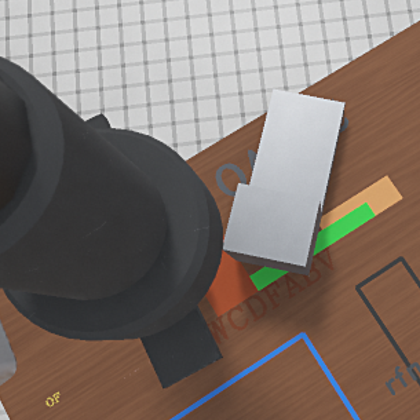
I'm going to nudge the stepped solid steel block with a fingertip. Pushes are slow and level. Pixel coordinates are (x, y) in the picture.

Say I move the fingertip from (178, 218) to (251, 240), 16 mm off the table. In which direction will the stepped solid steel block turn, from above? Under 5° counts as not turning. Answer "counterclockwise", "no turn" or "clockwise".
counterclockwise

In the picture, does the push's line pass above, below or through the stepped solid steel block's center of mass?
Below it

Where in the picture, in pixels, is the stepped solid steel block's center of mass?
(284, 199)

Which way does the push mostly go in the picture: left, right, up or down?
right
